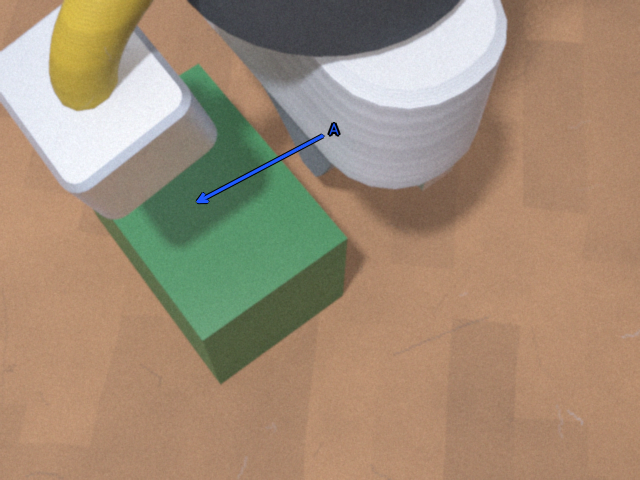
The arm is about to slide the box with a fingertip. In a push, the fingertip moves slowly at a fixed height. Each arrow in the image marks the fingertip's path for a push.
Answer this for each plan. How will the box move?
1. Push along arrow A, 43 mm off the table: It slides along with almost no turn.
